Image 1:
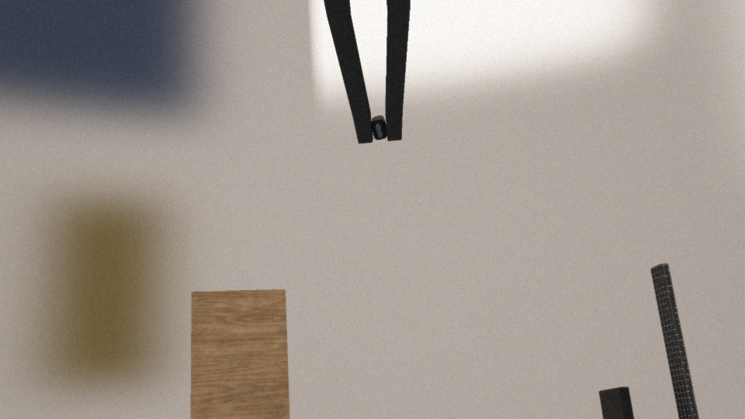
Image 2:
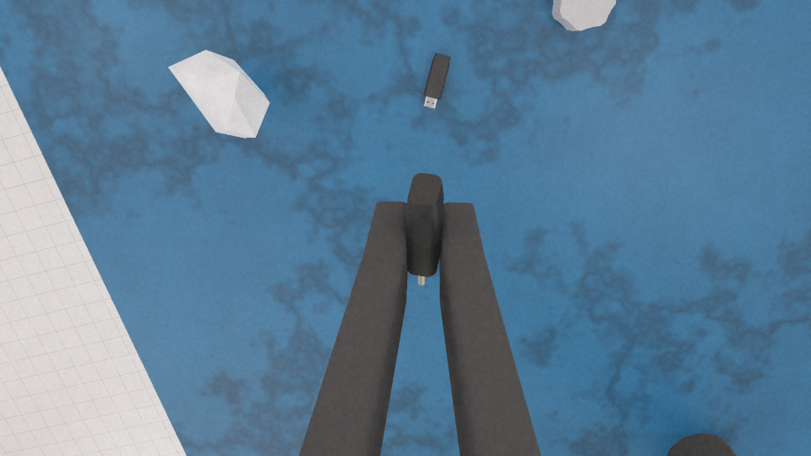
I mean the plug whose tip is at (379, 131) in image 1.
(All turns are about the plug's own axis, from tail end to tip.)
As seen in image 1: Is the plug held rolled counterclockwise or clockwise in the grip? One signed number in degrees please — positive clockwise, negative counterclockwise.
-9.4
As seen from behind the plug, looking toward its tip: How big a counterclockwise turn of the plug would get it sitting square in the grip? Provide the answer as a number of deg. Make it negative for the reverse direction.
+9.4
